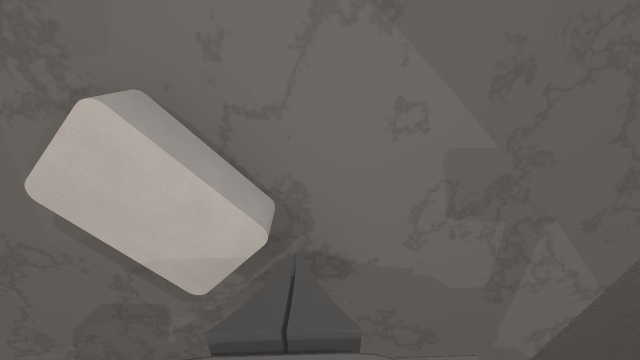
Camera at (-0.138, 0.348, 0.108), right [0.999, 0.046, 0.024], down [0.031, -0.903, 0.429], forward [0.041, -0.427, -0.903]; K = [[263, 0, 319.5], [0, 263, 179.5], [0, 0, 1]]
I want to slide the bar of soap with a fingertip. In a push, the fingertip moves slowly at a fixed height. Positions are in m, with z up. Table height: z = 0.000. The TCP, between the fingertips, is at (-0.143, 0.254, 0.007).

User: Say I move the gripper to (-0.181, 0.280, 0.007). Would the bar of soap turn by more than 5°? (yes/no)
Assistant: no

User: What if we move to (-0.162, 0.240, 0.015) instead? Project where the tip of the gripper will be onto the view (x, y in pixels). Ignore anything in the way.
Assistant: (255, 295)
